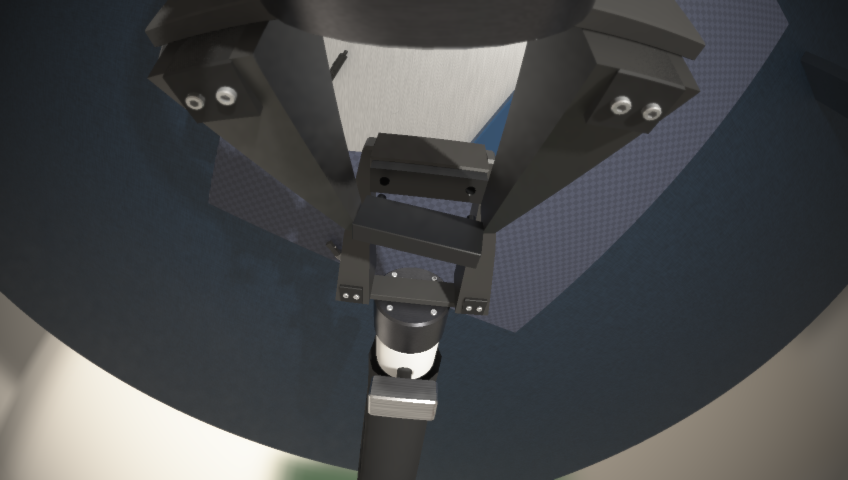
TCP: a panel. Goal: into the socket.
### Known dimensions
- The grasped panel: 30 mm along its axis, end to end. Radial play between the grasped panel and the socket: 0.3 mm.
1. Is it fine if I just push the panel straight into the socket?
Not yet. Tilt the panel's tail end 8° to the right, pivoting on its leading end. Turn it 3° anticlockwise, as seen from its tail end. Shift the panel 2.8 mm nearer to the camera. Then guide it straight in.
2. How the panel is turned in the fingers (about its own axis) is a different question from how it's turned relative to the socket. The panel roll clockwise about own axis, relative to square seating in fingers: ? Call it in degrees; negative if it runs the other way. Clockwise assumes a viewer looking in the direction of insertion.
7
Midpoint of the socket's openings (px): (427, 185)
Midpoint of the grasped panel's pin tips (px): (426, 207)
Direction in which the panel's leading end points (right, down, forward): [0.18, -0.67, 0.72]
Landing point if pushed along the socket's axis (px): (427, 190)
